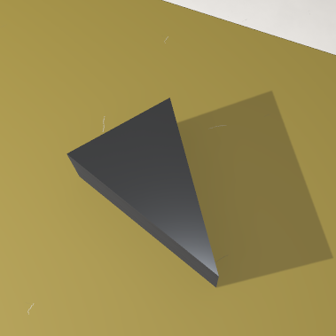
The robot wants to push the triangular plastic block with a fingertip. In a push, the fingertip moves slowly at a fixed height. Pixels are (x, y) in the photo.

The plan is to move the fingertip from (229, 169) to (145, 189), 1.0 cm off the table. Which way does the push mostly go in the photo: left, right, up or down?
left

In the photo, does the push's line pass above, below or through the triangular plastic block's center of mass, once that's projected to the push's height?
Through it

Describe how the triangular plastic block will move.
It slides along with almost no turn.
